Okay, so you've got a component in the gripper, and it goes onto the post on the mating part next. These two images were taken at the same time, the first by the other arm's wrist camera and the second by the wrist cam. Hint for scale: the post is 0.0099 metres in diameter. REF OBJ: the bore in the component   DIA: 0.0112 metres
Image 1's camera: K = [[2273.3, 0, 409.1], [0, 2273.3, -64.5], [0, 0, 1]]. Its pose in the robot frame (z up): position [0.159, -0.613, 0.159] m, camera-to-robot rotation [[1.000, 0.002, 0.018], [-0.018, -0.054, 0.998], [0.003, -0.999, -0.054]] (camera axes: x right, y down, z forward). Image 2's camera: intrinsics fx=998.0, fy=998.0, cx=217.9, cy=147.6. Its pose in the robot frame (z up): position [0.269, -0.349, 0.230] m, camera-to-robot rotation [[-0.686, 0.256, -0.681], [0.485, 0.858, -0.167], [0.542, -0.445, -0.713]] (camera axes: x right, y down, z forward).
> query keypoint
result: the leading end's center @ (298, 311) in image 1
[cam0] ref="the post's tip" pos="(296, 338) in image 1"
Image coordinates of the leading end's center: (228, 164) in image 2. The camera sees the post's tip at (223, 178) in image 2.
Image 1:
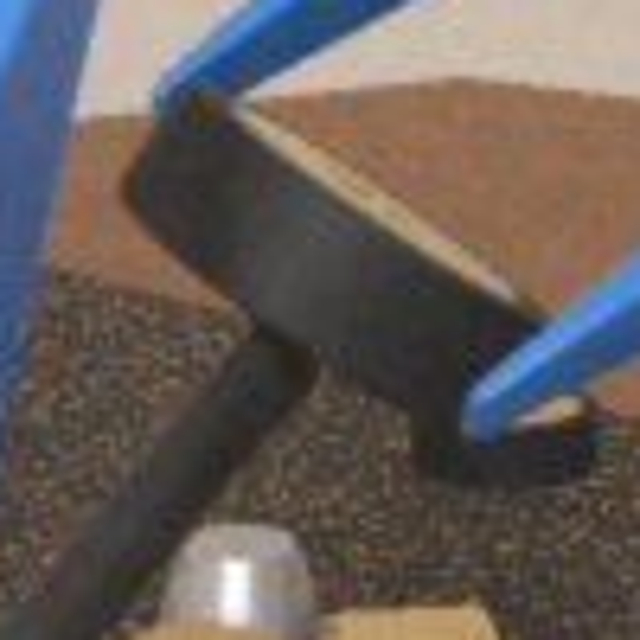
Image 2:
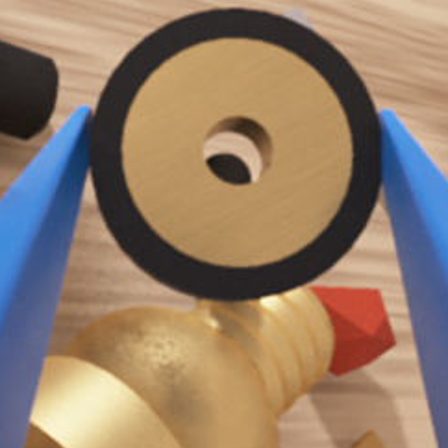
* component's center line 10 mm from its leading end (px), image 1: (351, 232)
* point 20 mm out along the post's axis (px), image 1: (415, 193)
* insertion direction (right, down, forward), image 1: [-0.63, 0.77, 0.03]
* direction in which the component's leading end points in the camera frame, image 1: [-0.56, 0.83, -0.03]
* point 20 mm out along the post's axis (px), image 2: (222, 158)
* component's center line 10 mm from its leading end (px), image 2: (235, 154)
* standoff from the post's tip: 2.7 mm
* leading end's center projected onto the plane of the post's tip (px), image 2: (229, 166)
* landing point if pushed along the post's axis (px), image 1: (282, 330)
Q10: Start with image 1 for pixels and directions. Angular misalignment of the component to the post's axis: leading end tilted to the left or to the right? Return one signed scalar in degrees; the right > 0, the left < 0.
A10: 6
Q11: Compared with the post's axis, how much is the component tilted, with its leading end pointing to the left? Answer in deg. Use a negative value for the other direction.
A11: -6
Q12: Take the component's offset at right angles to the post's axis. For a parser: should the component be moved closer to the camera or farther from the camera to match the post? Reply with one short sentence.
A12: It should be moved farther from the camera.
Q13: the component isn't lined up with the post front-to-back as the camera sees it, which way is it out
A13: forward, toward the camera
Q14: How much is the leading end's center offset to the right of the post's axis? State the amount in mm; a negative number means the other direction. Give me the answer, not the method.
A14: -1.6
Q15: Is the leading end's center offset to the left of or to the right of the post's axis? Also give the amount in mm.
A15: 1.6 mm left
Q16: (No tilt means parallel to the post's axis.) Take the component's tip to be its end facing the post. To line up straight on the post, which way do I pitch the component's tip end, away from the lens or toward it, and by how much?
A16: Away from the lens, 3°
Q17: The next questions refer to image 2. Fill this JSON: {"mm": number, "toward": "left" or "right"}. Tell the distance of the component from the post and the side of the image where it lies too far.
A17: {"mm": 0.9, "toward": "right"}
